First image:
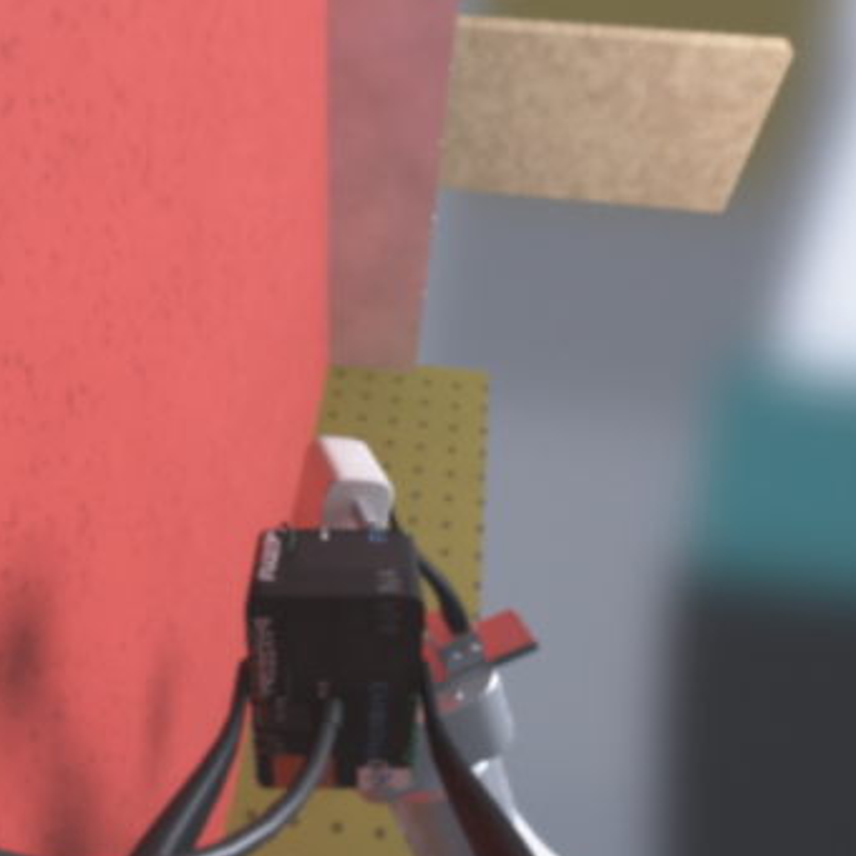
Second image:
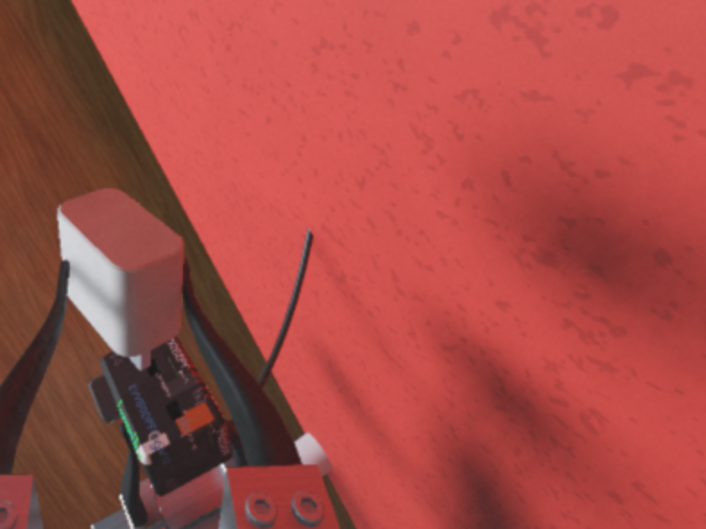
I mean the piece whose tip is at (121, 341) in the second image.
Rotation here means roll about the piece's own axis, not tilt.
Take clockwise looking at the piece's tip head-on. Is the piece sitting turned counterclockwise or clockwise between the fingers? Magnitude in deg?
clockwise, 32°
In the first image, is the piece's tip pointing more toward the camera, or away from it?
toward
